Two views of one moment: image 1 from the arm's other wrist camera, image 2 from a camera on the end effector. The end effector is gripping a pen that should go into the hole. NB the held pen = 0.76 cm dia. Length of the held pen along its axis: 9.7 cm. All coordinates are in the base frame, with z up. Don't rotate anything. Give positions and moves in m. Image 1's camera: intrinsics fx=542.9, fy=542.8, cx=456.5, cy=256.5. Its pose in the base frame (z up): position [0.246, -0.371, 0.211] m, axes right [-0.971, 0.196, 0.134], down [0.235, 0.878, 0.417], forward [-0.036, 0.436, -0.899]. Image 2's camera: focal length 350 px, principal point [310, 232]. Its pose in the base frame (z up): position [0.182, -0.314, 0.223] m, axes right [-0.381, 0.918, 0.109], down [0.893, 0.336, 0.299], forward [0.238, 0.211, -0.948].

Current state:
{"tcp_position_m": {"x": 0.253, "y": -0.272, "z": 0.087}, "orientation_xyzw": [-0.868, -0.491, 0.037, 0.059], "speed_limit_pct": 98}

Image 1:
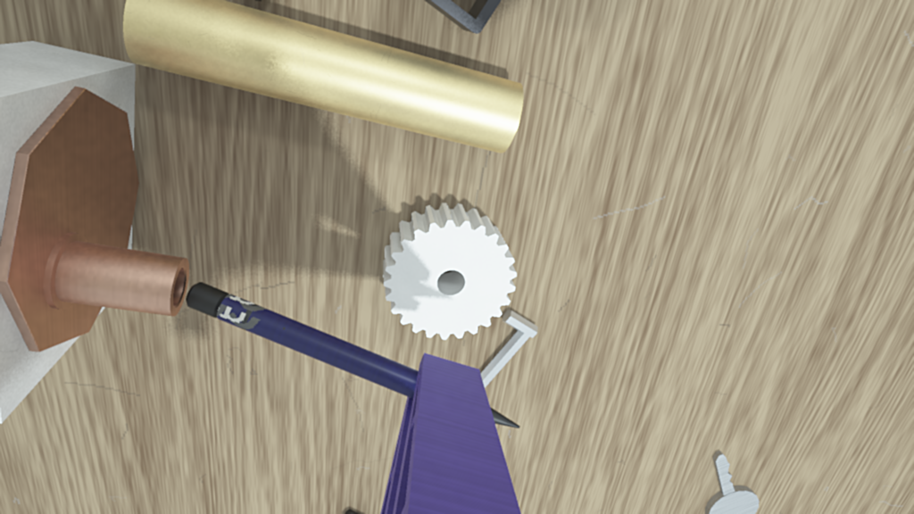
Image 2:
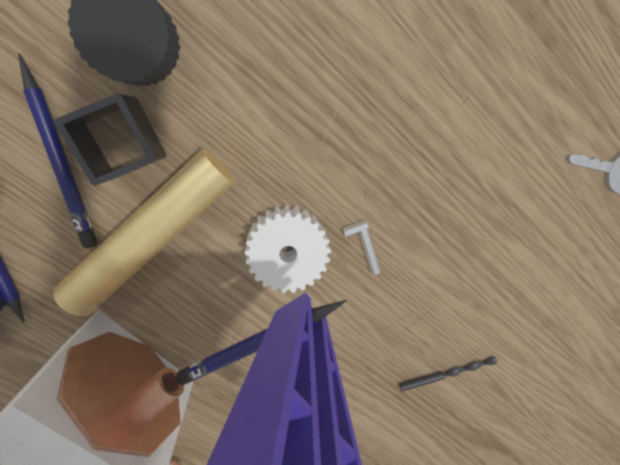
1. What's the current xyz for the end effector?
{"x": 0.253, "y": -0.272, "z": 0.087}
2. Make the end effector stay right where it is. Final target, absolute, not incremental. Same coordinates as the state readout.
{"x": 0.253, "y": -0.272, "z": 0.087}
